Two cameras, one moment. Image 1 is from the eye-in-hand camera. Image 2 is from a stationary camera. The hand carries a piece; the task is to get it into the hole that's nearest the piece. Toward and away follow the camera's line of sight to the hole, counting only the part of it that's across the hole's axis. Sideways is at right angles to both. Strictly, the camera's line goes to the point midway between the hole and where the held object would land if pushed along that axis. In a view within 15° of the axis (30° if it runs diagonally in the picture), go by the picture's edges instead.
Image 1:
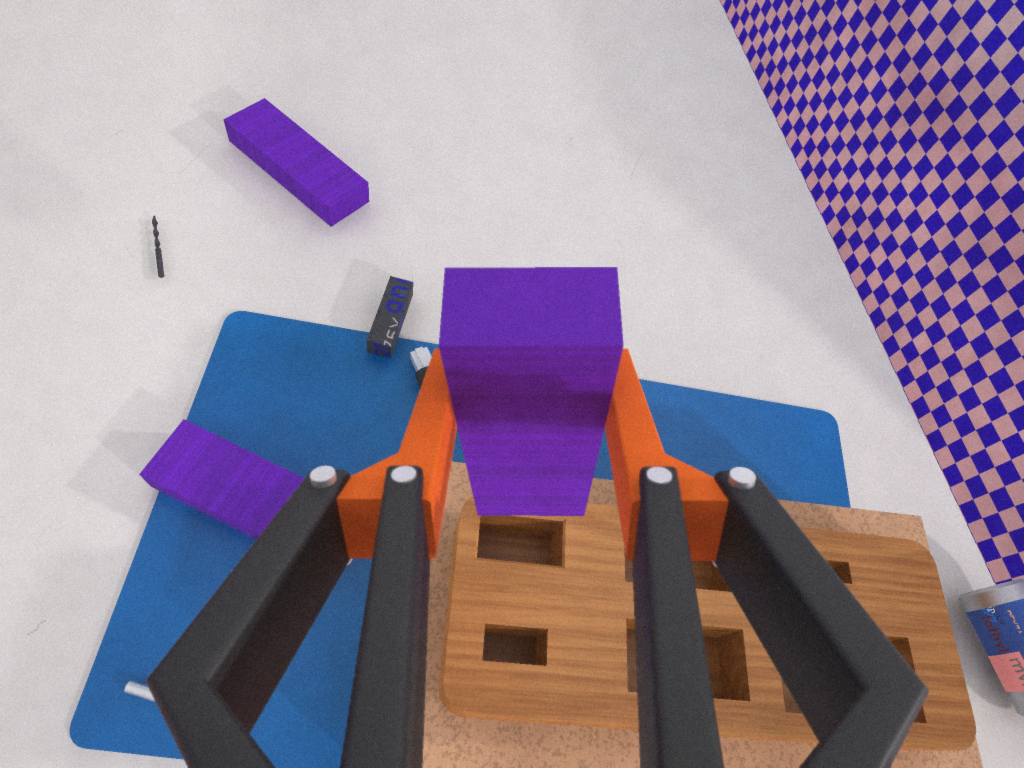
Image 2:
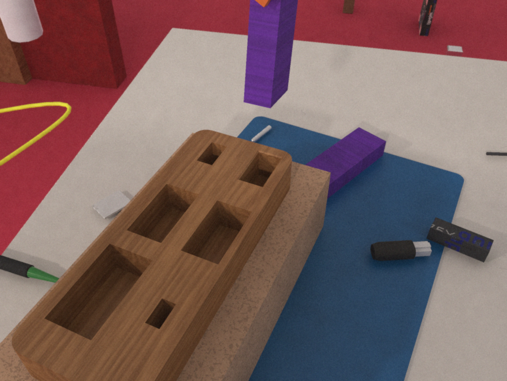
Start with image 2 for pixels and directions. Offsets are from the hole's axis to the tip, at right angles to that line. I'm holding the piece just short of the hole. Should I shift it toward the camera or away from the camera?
I should shift it toward the camera.

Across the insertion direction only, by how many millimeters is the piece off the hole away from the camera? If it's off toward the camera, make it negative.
+6.6 mm

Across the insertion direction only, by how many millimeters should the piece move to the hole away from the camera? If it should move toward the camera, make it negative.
-6.6 mm

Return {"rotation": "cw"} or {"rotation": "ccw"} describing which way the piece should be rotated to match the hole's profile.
{"rotation": "cw"}

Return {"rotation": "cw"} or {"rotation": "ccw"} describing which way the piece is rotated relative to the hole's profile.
{"rotation": "ccw"}

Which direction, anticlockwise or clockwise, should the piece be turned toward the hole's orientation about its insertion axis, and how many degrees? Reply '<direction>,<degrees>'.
clockwise,3

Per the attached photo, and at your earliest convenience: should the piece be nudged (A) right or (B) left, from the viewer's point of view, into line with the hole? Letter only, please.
B

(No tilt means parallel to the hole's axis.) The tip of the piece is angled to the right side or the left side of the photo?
It is angled to the left side.

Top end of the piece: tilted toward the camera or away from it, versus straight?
Away

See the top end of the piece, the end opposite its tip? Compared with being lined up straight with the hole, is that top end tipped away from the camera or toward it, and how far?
Away from the camera, 10 degrees.

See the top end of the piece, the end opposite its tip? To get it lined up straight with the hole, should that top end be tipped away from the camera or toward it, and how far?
Toward the camera, 10 degrees.
